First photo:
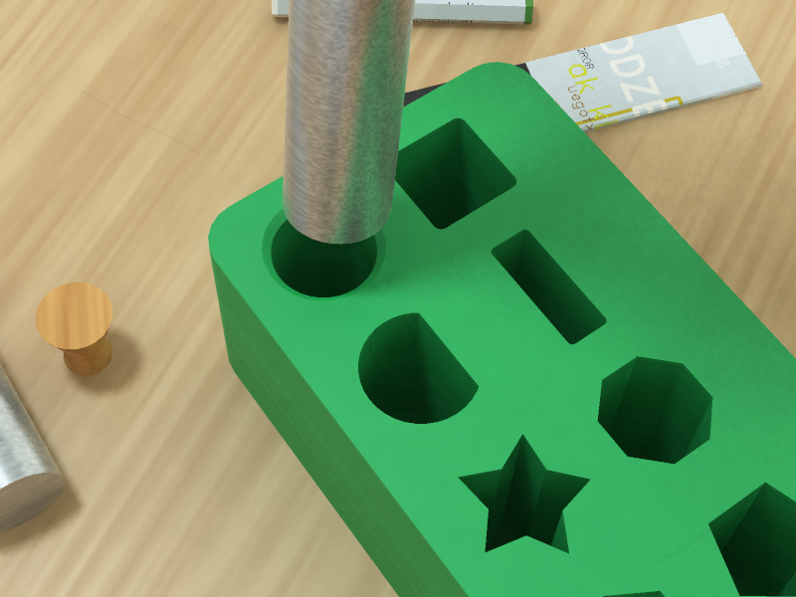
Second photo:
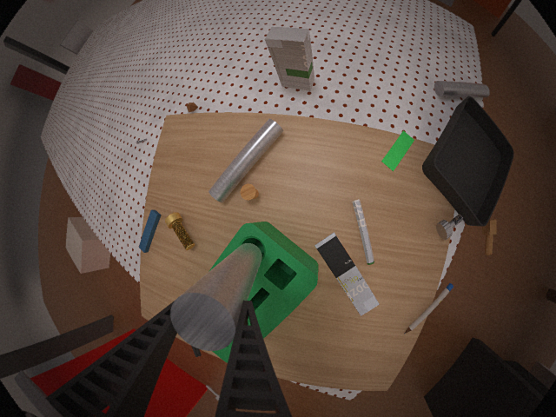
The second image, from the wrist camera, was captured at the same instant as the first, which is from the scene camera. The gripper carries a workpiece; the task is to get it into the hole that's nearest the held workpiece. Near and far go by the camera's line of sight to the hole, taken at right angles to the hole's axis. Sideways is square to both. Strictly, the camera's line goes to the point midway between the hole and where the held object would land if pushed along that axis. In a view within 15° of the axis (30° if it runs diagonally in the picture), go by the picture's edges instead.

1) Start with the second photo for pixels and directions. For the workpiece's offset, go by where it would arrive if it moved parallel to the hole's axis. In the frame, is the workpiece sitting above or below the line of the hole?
Below
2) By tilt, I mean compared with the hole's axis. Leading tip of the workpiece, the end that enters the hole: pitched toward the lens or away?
Away
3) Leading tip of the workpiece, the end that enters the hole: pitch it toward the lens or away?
Toward the lens
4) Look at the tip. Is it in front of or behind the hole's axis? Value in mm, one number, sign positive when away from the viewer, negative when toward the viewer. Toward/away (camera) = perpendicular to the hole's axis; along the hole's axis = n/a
-1.0
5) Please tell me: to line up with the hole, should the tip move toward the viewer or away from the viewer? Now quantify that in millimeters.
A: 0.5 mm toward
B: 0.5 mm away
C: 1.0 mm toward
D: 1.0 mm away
D
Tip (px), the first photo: (337, 203)
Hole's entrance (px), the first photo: (323, 246)
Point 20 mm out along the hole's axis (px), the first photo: (321, 199)
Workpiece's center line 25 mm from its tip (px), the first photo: (343, 120)
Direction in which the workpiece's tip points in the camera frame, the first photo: [-0.08, 0.65, 0.76]
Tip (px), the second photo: (248, 256)
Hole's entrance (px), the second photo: (251, 250)
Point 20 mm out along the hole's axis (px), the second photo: (243, 254)
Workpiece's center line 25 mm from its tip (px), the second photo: (243, 263)
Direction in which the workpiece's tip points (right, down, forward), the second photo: [0.00, 0.03, 1.00]
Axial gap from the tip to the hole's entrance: 15.6 mm
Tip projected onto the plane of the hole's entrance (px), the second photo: (254, 253)
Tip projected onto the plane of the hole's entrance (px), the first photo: (338, 240)
